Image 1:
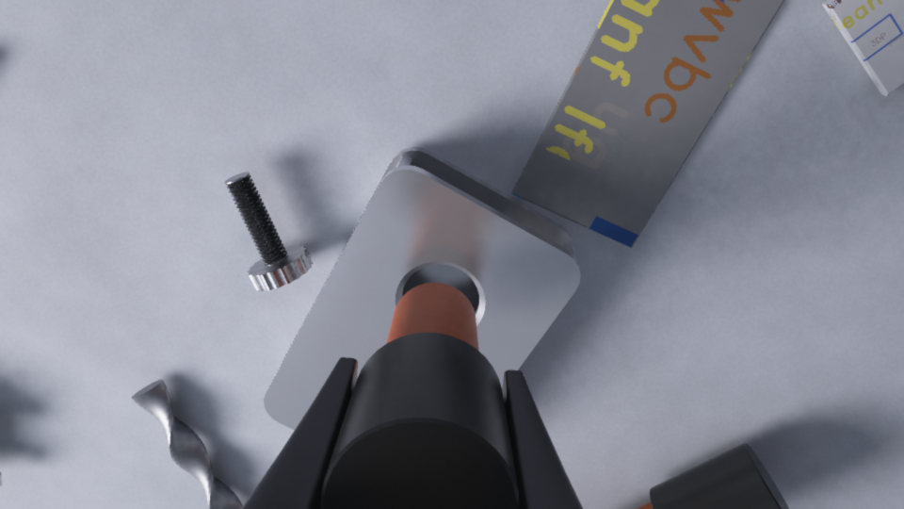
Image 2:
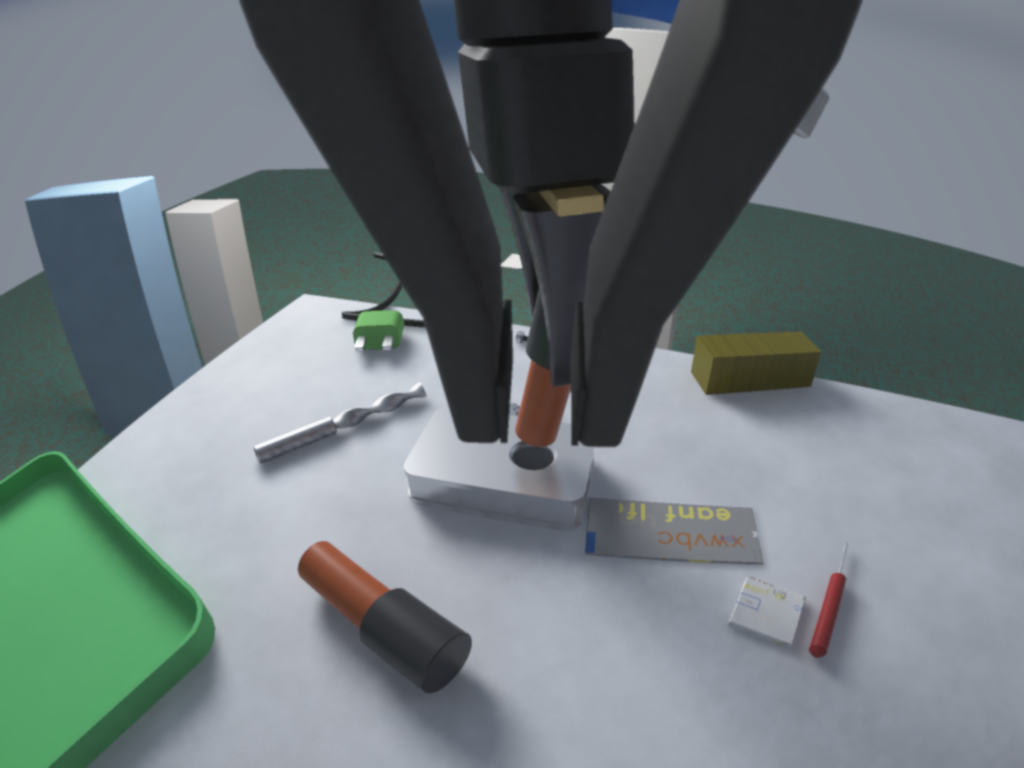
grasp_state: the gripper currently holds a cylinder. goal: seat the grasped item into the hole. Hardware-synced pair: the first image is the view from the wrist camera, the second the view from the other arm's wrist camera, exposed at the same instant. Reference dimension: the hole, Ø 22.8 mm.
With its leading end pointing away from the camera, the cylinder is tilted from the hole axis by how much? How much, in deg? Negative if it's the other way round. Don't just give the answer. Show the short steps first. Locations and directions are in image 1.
Leading end at (434, 322)
50 mm back along its center line: (428, 406)
If it were straight, that would be at (414, 444)
The difference has a component of 36.7 px closer to the camera
At about 3.97 px/mm, that's 36.7 / 3.97 = 9.2 mm
Its rear end leans asin(9.2 / 50) = 11° that way, so its leading end points farther from the camera
So: 11
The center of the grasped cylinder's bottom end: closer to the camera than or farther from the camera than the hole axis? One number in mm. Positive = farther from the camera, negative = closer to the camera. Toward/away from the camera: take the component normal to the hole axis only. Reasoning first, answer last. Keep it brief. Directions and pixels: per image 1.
Image 1: leading end at (434, 322), hole at (440, 302)
Image 2: leading end at (535, 432), hole at (533, 454)
Let g be the gap along the axis, d the offset away from image 1's camera, and s the offset to the right in image 1
s ≈ -0.6 mm
In image 1 it looks 5.6 mm out along the axis: 0.48 g + 0.88 d = 5.6
In image 2 it looks 11.3 mm out along the axis: 0.76 g - 0.11 d - 0.64 s = 11.3
Solving: g = 14.2 mm, d = -1.4 mm
So: -1.4
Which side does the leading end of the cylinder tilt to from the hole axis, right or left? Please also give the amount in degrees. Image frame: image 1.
2° left
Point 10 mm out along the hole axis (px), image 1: (437, 319)
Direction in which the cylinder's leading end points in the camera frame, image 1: [0.00, -0.24, 0.97]
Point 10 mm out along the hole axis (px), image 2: (533, 439)
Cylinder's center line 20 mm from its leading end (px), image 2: (543, 402)
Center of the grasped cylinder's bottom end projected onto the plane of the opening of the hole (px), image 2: (535, 453)
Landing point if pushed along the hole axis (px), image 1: (438, 298)
